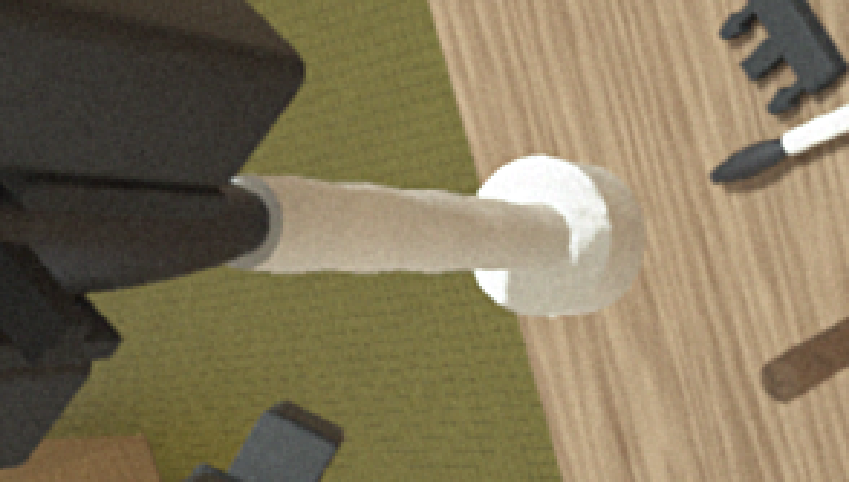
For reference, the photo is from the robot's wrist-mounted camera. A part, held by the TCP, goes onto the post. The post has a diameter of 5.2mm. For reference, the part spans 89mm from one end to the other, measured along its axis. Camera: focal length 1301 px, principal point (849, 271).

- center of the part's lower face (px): (578, 238)
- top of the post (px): (780, 381)
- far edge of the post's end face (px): (763, 387)
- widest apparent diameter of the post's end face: 47 px
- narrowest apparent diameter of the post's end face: 35 px
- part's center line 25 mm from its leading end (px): (455, 232)
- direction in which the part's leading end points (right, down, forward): [0.27, 0.00, 0.96]
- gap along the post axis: 3.8 mm
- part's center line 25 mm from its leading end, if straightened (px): (401, 300)
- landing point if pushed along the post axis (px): (601, 230)
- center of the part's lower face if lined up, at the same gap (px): (759, 393)
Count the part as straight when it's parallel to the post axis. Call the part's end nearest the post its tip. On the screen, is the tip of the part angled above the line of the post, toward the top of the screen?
No
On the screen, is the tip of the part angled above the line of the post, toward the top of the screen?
No
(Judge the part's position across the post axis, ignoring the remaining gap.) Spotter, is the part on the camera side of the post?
No
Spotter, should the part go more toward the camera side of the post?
Yes
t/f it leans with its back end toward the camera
true
